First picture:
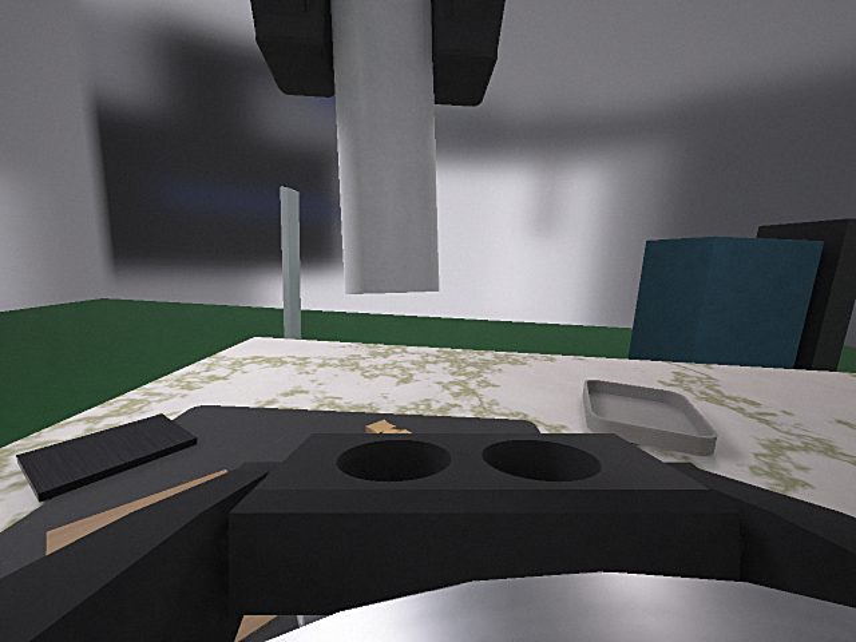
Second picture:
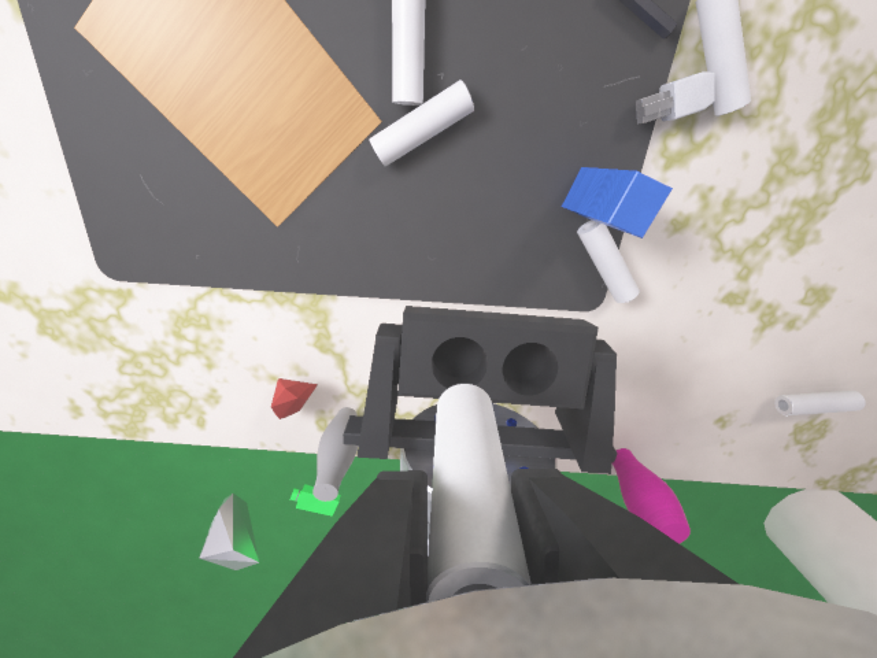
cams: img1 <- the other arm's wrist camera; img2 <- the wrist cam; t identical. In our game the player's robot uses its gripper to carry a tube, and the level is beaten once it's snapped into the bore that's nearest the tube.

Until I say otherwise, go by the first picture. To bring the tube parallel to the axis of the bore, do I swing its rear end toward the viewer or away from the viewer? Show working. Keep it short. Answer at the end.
If it were straight, the tube would be seen about 95° from end-on
It's seen about 90° from end-on
Its rear end leans 95 - 90 = 5° toward the viewer, so its tip points away from the viewer
=> Away
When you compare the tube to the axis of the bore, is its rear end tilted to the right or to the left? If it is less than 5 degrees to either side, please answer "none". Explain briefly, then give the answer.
Tip at (392, 292)
30 mm back along its center line: (385, 106)
If it were straight, that would be at (392, 114)
The difference has a component of 7.3 px to the left
At about 6.11 px/mm, that's 7.3 / 6.11 = 1.2 mm
Its rear end leans asin(1.2 / 30) = 2° that way, so its tip points to the right
=> none
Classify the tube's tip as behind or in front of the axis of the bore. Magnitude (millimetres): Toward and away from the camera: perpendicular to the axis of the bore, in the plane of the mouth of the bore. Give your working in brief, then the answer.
The first picture: tip at (392, 292), bore at (394, 457)
The second picture: tip at (464, 408), bore at (459, 364)
Let g be the gap along the axis, d the offset away from the first picture's camera, and s the offset to the right in the first picture
s ≈ -0.4 mm
In the first picture it looks 25.9 mm out along the axis: 0.94 g + 0.34 d = 25.9
In the second picture it looks 12.6 mm out along the axis: 0.32 g - 0.93 d + 0.18 s = 12.6
Solving: g = 28.9 mm, d = -3.7 mm
=> 3.7 mm in front
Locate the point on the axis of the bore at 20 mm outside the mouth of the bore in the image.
(394, 344)
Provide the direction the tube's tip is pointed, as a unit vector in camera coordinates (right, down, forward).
[0.03, 1.00, 0.07]
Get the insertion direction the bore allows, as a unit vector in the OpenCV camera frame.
[0.00, 1.00, -0.01]
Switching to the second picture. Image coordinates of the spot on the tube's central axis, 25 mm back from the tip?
(469, 466)
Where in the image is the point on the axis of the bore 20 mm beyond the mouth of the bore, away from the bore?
(463, 385)
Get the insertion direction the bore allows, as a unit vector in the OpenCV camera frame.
[-0.01, -0.23, 0.97]
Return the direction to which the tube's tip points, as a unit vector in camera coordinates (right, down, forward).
[0.03, -0.31, 0.95]
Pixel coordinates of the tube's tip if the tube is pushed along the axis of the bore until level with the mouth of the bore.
(458, 373)
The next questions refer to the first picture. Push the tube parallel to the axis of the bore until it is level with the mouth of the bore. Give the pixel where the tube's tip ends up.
(392, 465)
